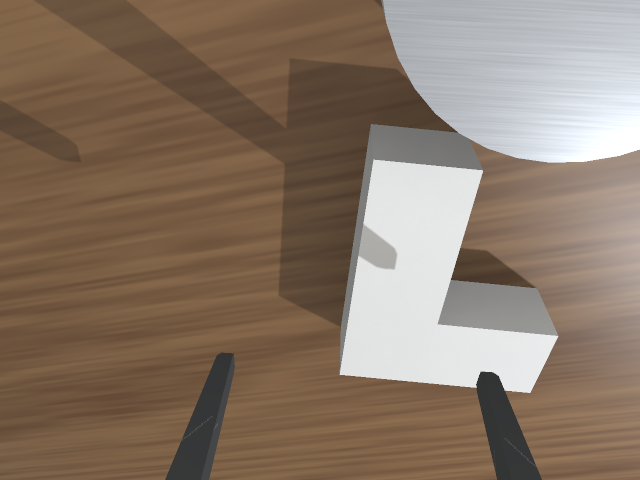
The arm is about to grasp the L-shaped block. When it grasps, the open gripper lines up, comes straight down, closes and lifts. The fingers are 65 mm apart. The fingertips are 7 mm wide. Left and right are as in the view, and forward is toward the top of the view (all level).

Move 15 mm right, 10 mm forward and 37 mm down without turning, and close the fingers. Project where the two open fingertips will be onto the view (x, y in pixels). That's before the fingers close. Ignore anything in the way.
(301, 248) and (509, 262)

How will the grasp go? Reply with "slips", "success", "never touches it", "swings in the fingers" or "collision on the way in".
success
